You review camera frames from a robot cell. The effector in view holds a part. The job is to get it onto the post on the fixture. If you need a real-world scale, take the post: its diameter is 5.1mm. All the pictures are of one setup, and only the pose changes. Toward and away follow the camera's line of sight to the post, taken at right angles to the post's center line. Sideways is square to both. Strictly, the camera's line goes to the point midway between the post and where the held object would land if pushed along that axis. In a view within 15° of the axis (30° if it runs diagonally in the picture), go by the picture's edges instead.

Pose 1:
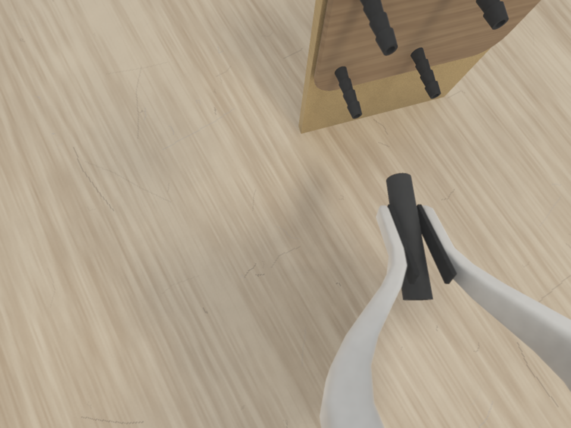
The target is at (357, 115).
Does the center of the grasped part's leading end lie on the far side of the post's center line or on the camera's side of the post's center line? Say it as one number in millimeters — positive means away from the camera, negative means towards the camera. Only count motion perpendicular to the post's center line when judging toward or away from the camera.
-7.8
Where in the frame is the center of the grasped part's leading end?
(398, 178)

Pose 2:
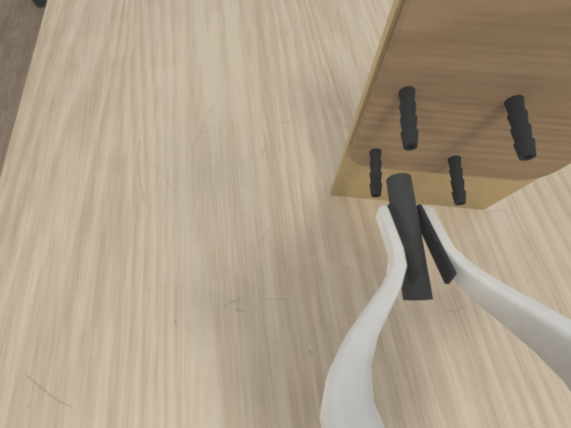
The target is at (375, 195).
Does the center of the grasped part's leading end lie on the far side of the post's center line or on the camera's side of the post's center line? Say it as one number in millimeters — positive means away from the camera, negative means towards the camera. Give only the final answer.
-17.2
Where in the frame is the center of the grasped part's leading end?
(398, 178)

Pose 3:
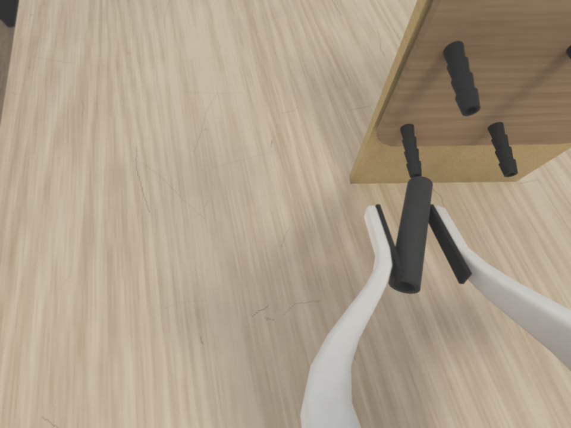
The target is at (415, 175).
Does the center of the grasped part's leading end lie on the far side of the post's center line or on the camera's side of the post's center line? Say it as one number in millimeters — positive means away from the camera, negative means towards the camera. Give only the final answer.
-1.7
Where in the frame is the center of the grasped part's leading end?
(419, 184)

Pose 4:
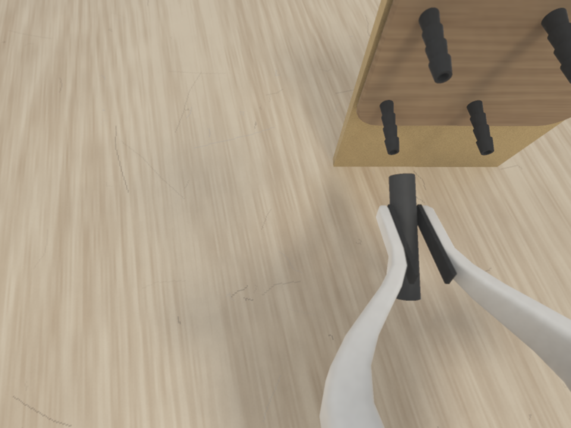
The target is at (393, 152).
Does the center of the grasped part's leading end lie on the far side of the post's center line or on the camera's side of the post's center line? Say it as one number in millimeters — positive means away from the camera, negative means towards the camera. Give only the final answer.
-4.3
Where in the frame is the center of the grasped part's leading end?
(401, 175)

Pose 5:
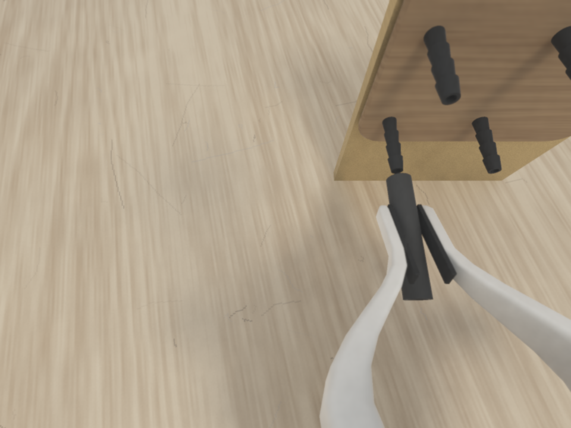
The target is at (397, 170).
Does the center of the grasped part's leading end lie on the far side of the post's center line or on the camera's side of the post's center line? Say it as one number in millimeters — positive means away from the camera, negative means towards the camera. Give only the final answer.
0.0
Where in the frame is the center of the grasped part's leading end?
(398, 178)

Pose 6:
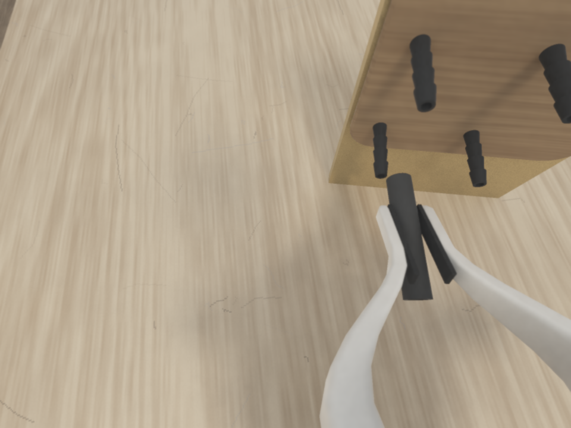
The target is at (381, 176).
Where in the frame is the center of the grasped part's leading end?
(398, 178)

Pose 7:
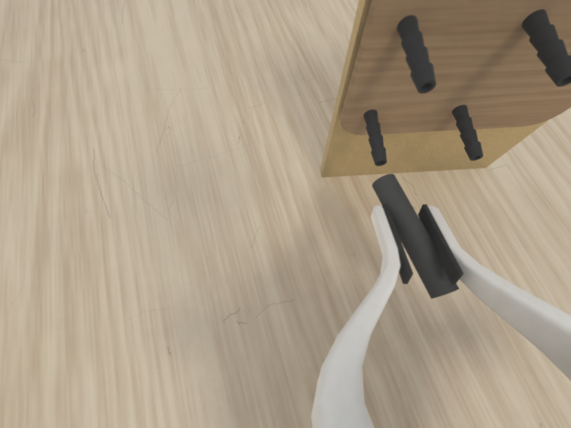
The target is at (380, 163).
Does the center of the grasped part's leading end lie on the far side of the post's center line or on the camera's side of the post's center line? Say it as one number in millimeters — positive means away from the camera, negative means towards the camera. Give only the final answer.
+1.0
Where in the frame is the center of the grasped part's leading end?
(382, 180)
